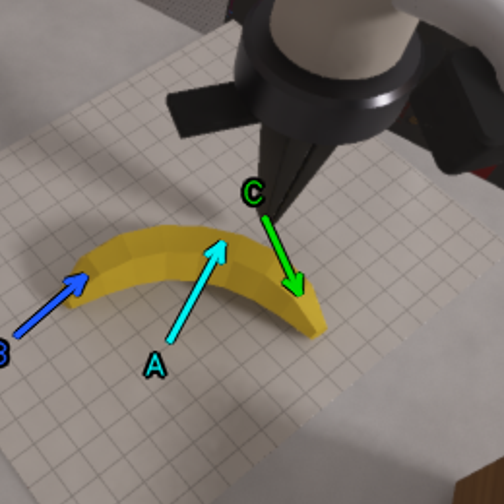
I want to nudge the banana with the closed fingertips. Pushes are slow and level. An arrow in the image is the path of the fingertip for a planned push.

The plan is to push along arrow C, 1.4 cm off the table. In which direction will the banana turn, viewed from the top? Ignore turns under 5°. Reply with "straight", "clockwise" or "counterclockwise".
clockwise
